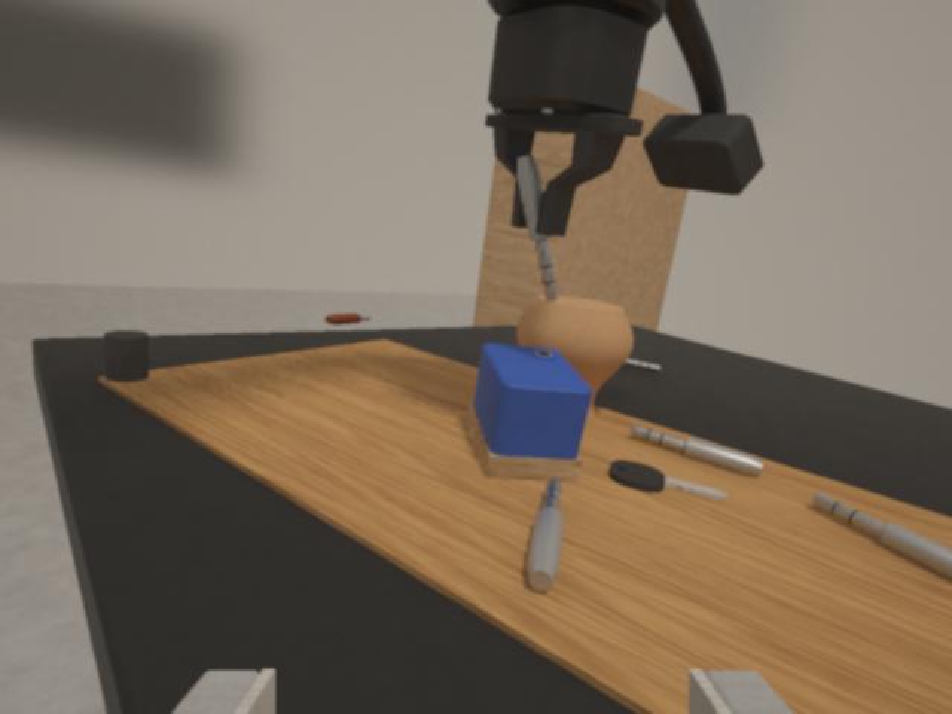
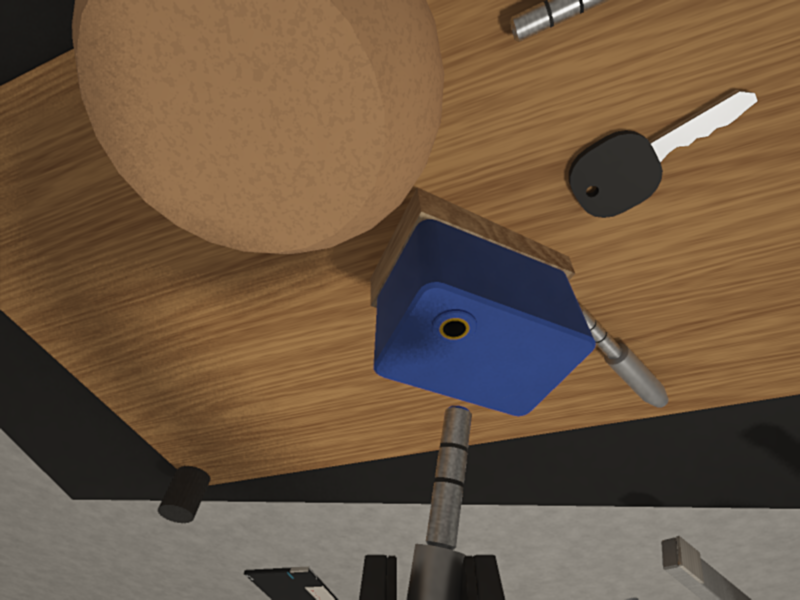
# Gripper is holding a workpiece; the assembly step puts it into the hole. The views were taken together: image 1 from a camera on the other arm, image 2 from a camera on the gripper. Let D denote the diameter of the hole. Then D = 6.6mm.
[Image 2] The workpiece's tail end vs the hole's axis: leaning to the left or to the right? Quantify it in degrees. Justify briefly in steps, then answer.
Tip at [459, 408]
30 mm back along its center line: [440, 549]
If it were straight, that would be at [474, 539]
The difference has a component of 36.5 px to the left
At about 5.12 px/mm, that's 36.5 / 5.12 = 7.1 mm
Its tail end leans asin(7.1 / 30) = 14° that way, so its tip points to the right
So: left, 14°
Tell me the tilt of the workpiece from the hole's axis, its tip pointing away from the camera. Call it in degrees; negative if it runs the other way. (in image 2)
-17
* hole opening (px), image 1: [544, 353]
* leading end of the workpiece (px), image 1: [552, 300]
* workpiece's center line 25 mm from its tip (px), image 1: [543, 249]
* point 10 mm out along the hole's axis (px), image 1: [547, 334]
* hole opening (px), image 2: [454, 328]
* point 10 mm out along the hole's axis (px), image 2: [457, 355]
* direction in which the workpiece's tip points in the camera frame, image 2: [0.19, -0.84, 0.51]
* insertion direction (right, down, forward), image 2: [0.00, -0.65, 0.76]
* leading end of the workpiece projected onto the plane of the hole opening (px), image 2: [449, 329]
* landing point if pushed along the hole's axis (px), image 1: [542, 352]
